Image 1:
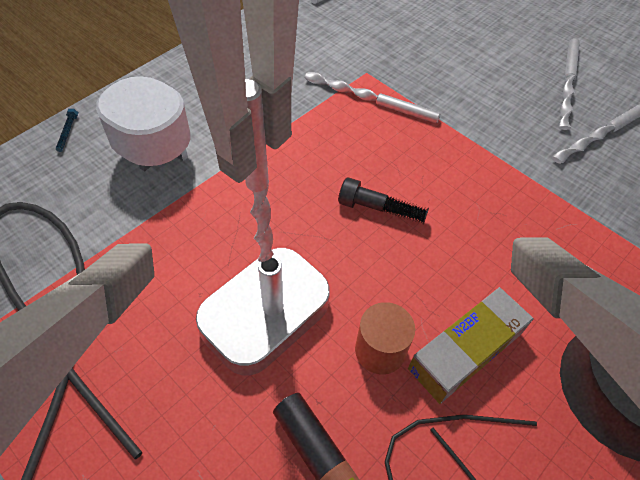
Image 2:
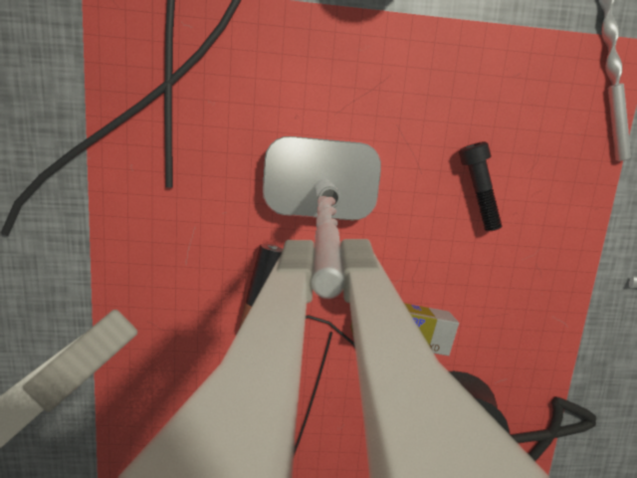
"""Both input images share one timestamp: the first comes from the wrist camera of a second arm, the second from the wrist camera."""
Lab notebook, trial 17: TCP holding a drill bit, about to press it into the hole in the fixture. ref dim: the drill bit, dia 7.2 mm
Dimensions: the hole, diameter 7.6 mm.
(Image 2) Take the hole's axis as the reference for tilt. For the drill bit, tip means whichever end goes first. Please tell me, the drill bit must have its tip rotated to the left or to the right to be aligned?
To the left.

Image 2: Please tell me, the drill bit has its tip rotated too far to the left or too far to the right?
Too far to the right.

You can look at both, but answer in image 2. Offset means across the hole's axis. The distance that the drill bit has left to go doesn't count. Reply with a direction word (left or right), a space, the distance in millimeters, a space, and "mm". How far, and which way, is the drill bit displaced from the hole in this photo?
left 2.1 mm

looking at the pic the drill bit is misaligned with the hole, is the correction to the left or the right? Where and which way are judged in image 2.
to the right

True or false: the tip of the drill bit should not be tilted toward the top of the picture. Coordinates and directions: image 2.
True

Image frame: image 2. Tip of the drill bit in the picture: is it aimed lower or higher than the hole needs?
higher

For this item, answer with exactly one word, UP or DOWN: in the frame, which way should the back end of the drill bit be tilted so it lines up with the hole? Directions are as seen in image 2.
UP
